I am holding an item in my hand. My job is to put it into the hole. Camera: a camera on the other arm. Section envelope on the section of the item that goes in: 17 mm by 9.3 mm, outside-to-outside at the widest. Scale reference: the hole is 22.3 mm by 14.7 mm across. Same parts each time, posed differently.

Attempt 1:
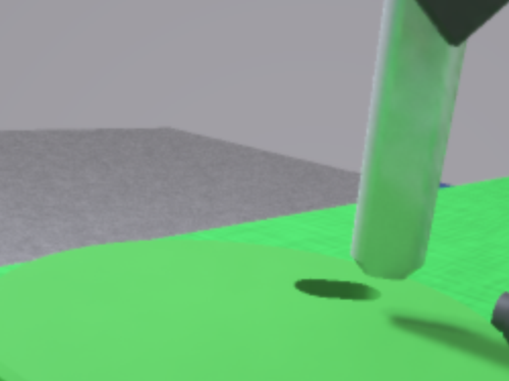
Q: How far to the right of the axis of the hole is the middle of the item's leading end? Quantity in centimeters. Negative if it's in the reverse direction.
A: 1.05
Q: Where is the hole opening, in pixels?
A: (338, 289)
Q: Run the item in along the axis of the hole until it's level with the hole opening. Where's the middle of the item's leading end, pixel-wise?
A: (378, 312)

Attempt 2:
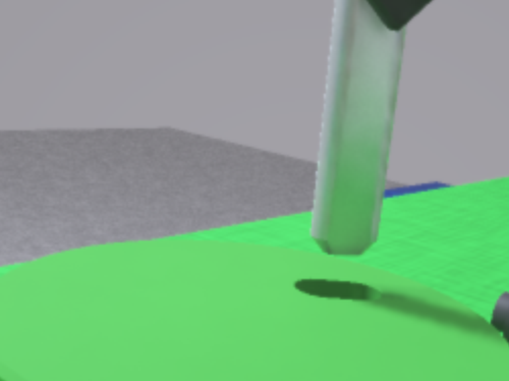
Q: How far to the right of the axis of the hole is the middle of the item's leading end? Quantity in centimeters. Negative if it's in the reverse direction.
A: -0.03
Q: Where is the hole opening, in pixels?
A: (338, 289)
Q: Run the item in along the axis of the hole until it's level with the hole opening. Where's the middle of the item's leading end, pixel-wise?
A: (337, 286)

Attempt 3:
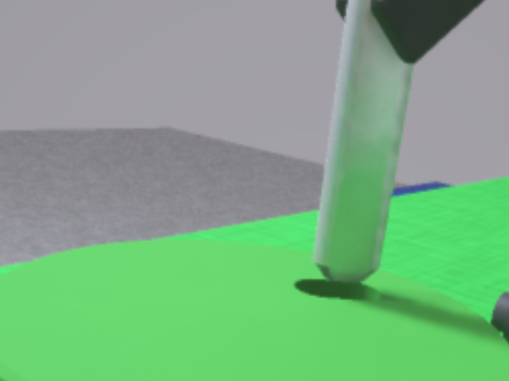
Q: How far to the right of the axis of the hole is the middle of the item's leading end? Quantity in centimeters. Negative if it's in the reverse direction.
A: 0.11
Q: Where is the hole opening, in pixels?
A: (338, 289)
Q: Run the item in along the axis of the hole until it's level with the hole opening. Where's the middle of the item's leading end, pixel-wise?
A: (342, 289)

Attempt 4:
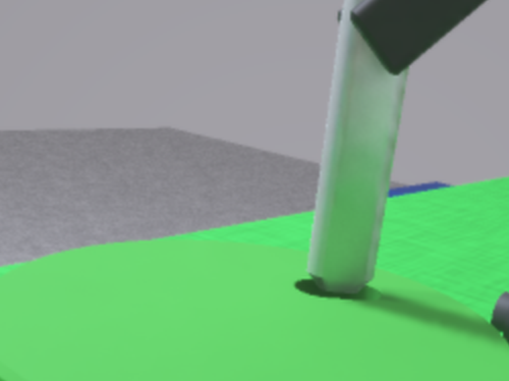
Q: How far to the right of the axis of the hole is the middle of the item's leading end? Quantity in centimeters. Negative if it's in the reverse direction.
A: 0.00
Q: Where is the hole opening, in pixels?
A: (338, 289)
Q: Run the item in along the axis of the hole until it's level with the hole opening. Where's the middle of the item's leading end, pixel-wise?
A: (338, 289)

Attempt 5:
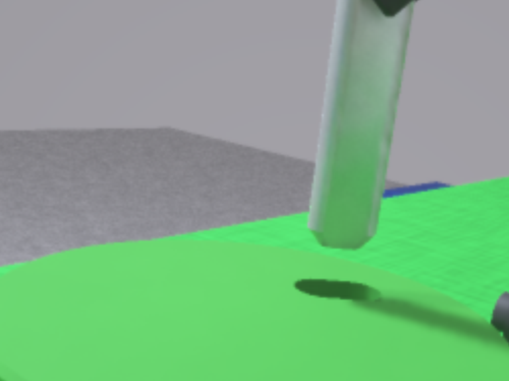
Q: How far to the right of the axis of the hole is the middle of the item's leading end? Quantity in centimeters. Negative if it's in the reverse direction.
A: -0.12
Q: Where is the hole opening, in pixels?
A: (338, 289)
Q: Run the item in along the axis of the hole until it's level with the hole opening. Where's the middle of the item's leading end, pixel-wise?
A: (332, 290)

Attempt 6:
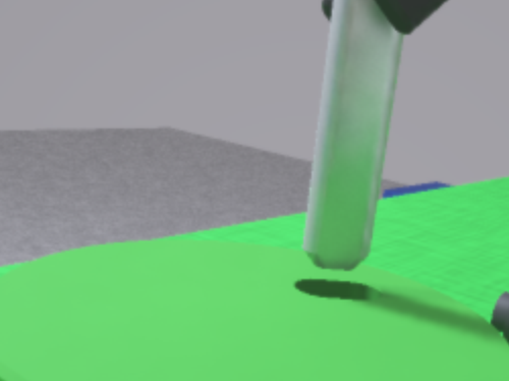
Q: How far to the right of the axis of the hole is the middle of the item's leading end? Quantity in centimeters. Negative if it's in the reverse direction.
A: -0.19
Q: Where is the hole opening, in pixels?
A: (338, 289)
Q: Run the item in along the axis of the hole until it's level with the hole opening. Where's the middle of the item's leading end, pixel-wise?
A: (331, 286)

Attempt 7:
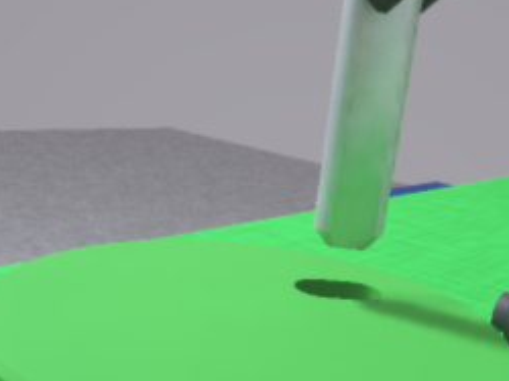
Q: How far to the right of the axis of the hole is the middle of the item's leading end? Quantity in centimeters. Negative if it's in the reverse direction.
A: 0.04
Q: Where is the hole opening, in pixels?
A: (338, 289)
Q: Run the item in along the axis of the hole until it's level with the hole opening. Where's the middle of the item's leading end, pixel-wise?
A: (339, 292)

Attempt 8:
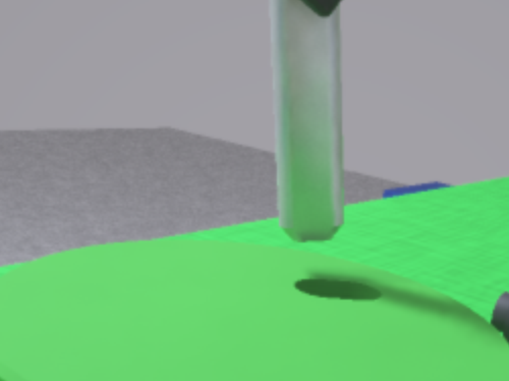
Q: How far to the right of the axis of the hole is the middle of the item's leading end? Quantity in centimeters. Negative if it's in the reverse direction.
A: -0.83
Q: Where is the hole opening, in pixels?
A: (338, 289)
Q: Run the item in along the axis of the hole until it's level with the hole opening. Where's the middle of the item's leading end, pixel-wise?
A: (307, 271)
